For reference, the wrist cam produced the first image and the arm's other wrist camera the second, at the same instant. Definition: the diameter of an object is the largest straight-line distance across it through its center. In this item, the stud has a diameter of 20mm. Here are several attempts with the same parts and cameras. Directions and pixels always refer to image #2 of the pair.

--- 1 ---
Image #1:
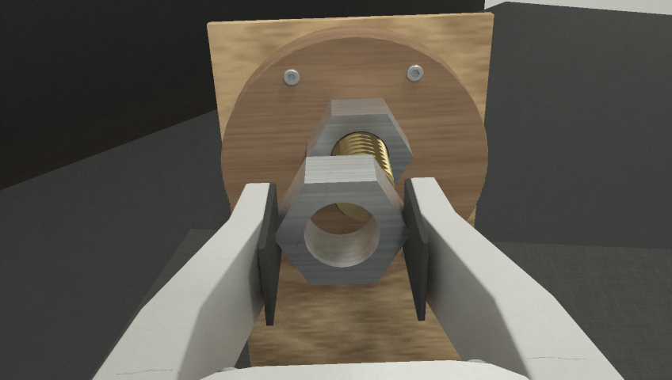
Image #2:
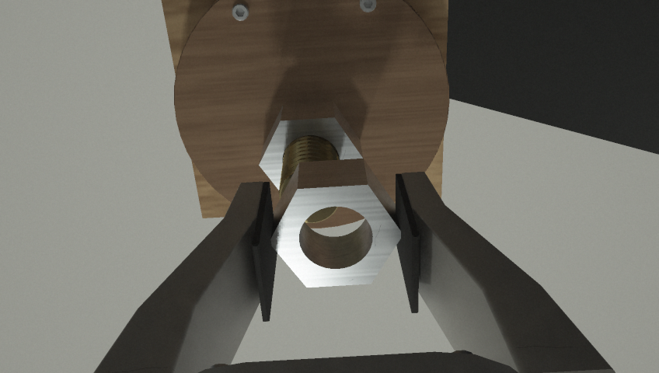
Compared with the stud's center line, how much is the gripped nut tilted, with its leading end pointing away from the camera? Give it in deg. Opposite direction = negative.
0

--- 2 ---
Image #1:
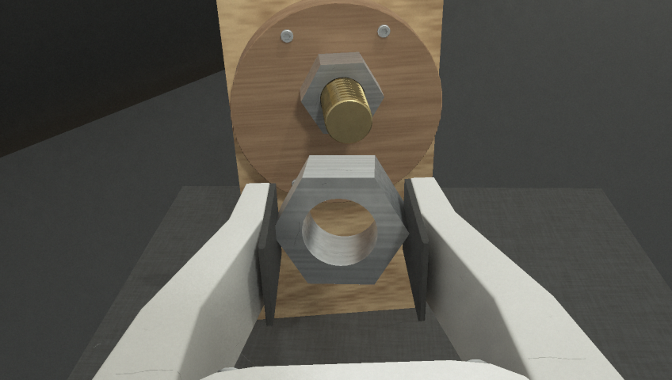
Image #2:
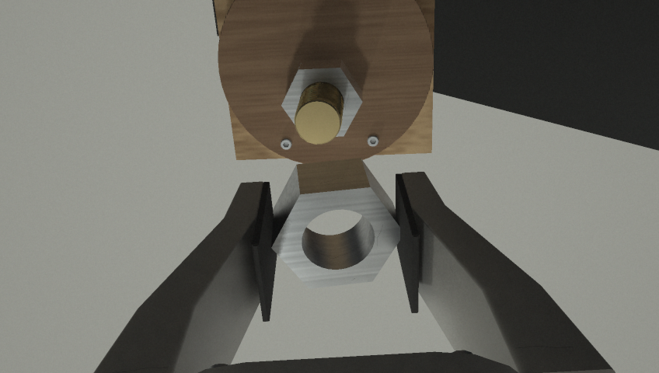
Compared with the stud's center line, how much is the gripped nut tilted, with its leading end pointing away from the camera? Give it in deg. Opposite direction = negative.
-4

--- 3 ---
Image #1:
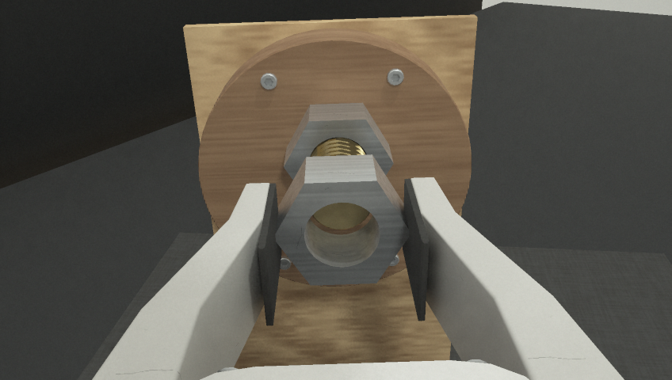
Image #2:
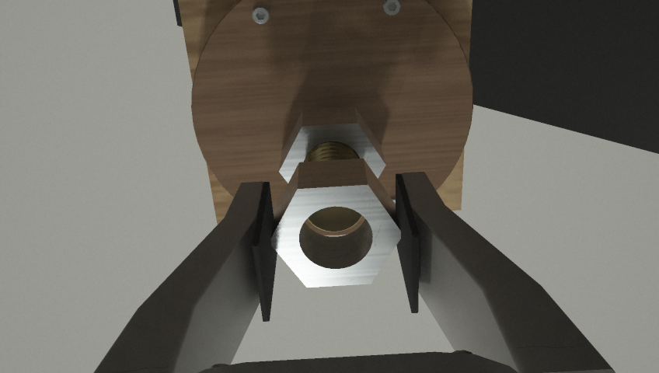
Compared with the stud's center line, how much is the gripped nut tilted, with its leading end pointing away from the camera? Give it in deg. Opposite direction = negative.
0

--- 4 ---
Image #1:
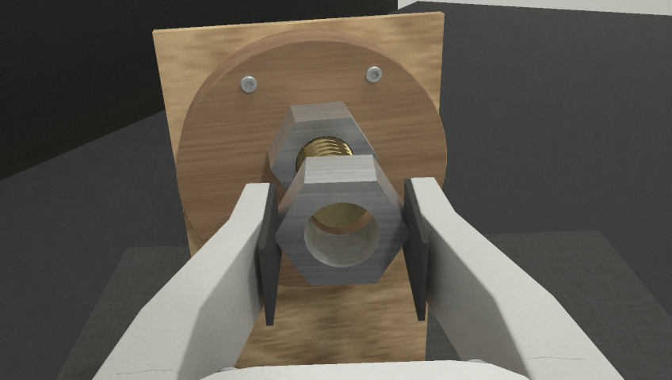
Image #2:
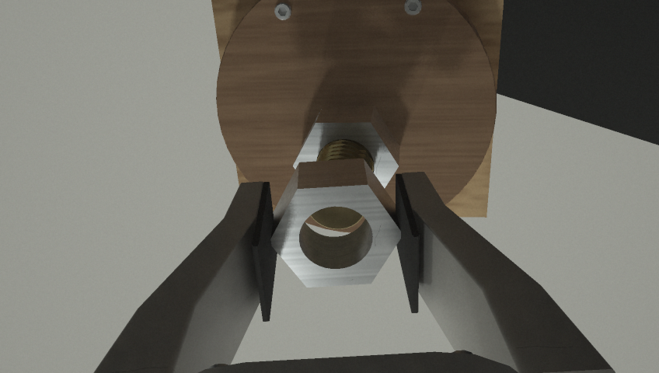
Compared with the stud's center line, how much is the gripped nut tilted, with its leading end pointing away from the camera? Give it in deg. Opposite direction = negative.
+2

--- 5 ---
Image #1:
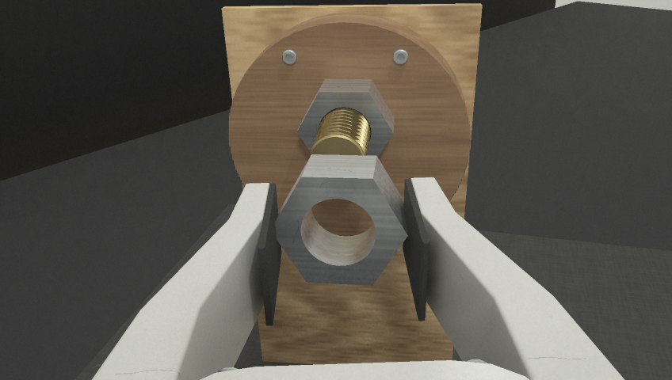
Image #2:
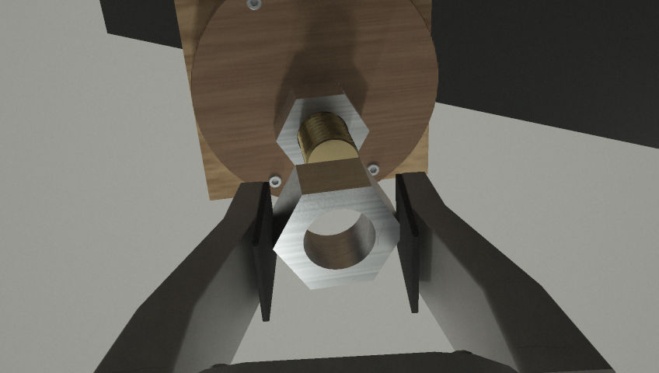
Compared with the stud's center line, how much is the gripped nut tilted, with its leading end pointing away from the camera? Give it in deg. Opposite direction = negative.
-4

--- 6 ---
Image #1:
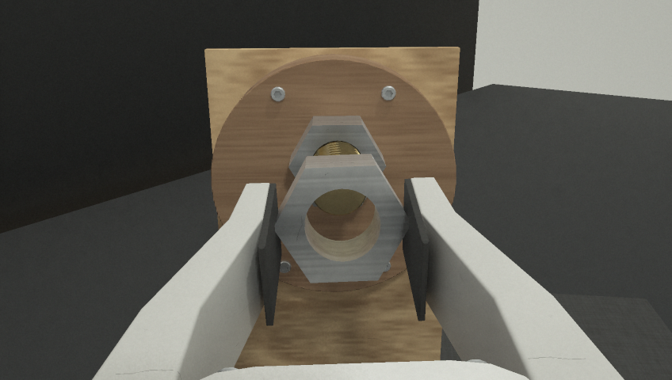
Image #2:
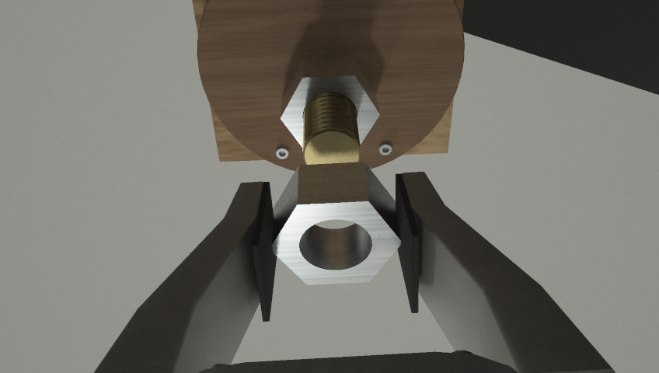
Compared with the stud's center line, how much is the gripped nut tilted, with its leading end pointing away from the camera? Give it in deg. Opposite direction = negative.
-5
